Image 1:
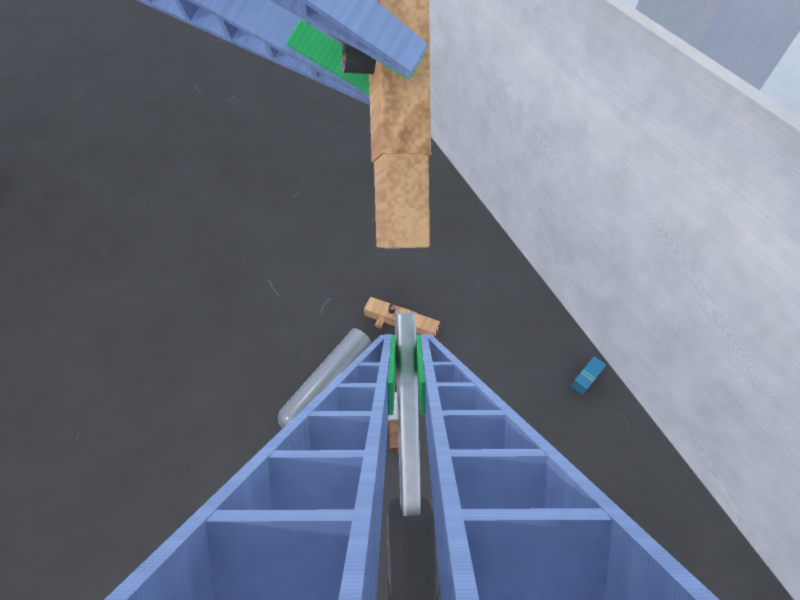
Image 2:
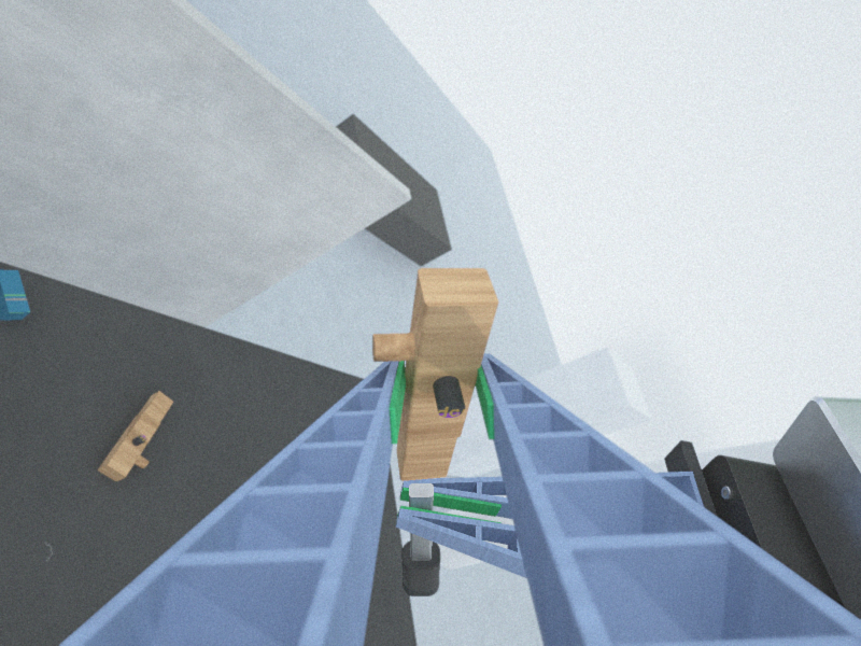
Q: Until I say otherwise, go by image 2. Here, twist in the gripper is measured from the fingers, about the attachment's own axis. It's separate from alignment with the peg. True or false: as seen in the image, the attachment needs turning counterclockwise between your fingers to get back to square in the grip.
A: False
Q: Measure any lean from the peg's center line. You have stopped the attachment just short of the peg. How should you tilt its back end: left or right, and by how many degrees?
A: Left, 6°
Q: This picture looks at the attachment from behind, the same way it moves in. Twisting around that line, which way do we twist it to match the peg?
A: Clockwise.
